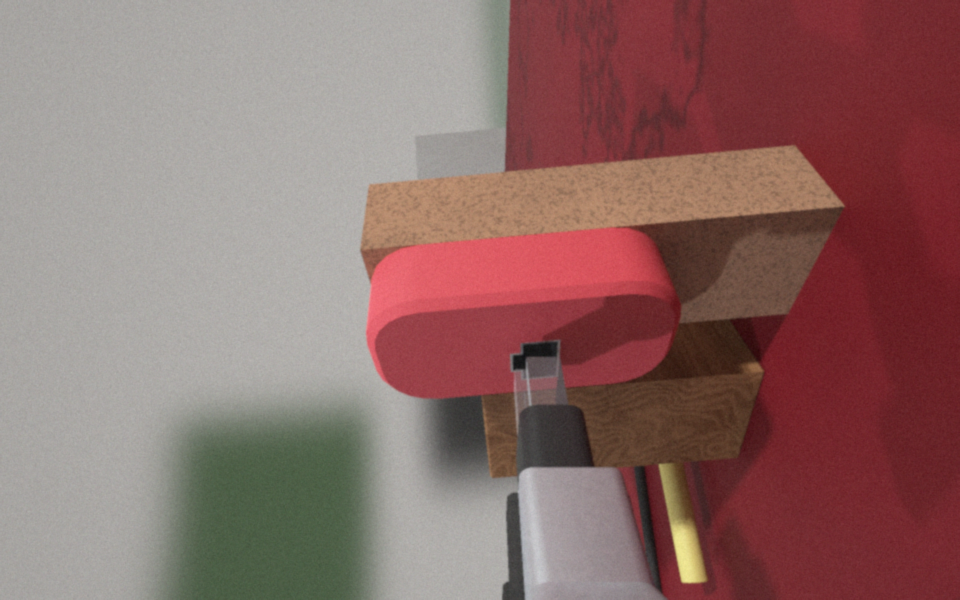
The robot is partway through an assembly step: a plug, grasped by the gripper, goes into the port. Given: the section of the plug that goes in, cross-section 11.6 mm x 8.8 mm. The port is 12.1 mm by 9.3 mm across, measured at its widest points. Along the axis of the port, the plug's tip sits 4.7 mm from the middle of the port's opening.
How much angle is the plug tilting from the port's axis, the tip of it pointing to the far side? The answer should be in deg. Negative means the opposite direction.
12
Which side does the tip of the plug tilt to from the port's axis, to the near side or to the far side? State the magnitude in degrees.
Far side, 12°
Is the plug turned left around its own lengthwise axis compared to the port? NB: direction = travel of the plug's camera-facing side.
No
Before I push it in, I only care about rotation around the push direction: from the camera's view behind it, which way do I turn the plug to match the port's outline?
Counterclockwise
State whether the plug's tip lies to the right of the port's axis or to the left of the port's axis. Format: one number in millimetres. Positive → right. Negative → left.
0
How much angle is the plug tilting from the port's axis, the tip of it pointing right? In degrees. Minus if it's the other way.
1
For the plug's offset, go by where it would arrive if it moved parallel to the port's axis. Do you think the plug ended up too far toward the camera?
Yes
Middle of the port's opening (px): [539, 360]
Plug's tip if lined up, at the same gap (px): [542, 379]
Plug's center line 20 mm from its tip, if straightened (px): [556, 470]
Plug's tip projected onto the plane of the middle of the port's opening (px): [538, 358]
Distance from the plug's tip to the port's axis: 1 mm
